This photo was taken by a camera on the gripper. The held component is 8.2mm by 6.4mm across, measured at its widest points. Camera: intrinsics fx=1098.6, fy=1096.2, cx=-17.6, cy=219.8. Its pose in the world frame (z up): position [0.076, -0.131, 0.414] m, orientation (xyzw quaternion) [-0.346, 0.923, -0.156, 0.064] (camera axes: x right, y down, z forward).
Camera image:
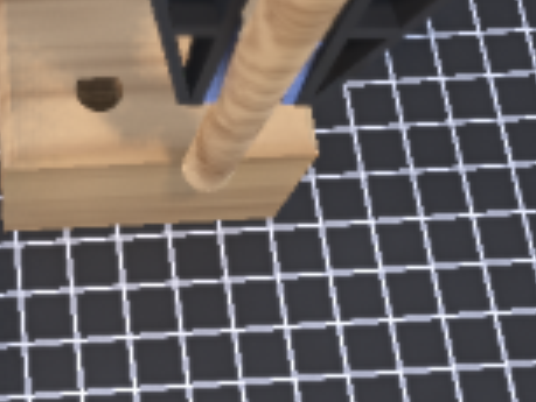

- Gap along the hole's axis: 3.4 mm
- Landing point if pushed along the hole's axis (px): (203, 175)
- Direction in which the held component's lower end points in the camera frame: [0.05, 0.22, 0.97]
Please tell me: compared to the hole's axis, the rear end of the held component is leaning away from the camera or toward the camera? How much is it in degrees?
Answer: 7 degrees toward
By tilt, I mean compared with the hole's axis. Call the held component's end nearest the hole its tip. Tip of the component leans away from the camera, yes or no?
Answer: Yes
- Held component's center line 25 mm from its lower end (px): (232, 122)
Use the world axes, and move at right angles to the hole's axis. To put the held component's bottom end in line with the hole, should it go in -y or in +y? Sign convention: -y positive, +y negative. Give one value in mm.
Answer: 0.9
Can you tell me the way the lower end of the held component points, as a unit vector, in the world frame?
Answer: [0.05, -0.12, -0.99]
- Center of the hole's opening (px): (99, 90)
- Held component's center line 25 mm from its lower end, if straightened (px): (237, 104)
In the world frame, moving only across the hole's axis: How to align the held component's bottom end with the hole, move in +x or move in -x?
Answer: +x
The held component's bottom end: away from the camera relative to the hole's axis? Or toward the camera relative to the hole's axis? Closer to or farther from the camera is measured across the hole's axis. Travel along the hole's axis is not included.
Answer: Toward
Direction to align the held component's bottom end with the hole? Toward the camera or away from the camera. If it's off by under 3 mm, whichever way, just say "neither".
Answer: Away
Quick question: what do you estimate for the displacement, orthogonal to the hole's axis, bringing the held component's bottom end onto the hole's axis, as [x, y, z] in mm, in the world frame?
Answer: [23.8, -0.9, 0.0]
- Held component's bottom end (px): (207, 167)
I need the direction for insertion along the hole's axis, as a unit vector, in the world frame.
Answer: [0.00, 0.00, -1.00]
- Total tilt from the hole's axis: 7 degrees
